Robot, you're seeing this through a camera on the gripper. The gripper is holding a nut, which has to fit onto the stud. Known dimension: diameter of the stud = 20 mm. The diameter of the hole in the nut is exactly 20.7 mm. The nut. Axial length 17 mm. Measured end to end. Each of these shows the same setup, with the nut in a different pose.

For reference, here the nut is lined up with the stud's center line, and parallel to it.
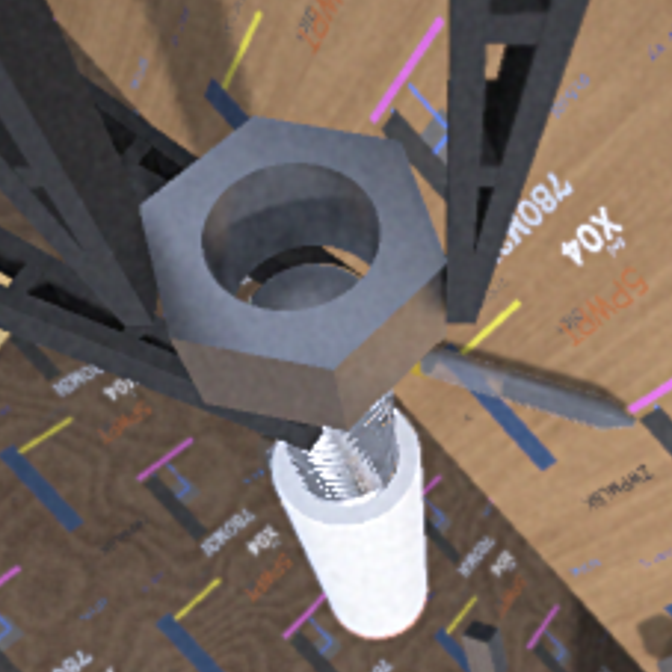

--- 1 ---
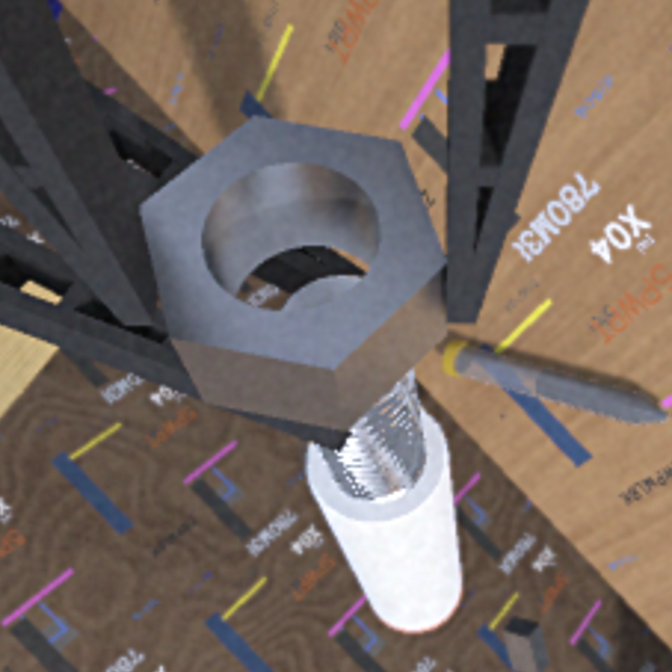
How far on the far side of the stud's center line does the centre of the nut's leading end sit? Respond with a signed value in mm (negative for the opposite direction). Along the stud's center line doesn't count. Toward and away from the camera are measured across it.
-2.1

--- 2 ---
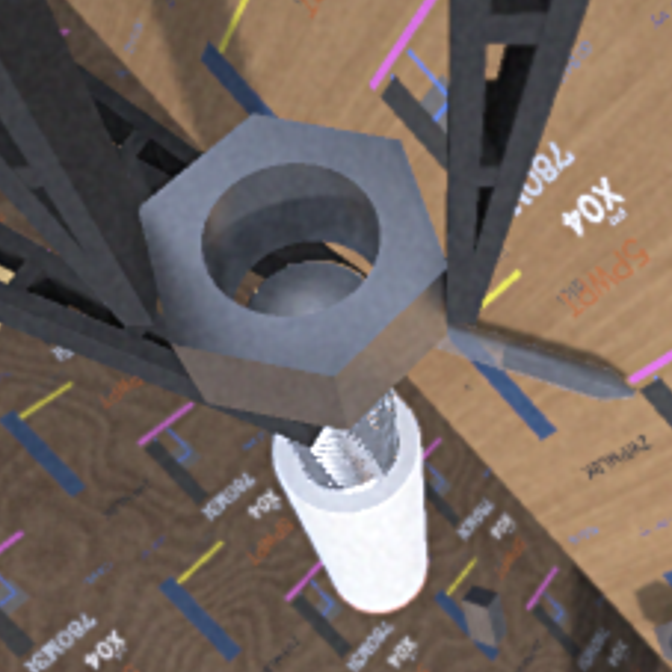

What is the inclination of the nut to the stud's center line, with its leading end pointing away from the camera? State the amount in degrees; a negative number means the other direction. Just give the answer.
0

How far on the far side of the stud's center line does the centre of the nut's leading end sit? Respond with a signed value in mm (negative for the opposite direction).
0.2
